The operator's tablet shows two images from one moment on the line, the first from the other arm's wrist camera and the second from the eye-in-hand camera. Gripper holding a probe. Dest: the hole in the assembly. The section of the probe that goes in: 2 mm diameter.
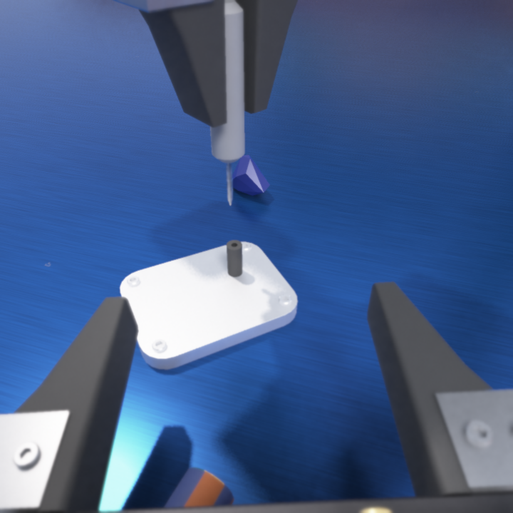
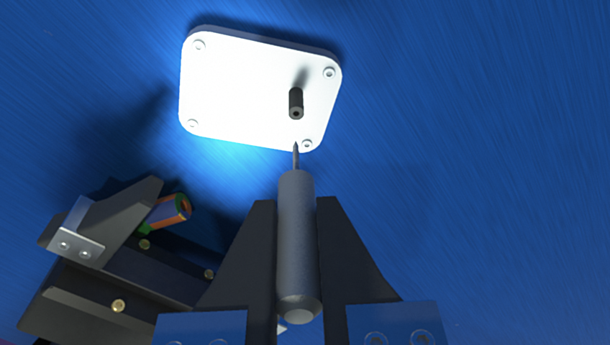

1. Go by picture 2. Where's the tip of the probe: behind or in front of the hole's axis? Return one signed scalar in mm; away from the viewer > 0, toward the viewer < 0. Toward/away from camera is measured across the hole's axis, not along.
-1.0

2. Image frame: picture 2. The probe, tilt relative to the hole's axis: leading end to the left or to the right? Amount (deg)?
0 deg

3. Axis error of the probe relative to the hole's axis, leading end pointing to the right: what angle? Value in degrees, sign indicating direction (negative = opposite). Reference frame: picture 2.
0
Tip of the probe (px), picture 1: [230, 205]
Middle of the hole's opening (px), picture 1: [234, 244]
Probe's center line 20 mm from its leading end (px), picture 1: [228, 150]
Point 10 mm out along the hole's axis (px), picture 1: [233, 222]
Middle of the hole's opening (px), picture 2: [296, 113]
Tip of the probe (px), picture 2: [295, 140]
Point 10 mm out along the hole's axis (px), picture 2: [296, 131]
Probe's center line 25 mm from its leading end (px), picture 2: [296, 197]
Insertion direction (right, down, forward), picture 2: [-0.02, -0.66, 0.75]
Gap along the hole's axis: 16.5 mm
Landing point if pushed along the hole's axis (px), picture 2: [295, 111]
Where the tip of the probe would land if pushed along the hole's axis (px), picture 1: [231, 243]

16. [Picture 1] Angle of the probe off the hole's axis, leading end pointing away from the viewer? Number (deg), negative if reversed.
0
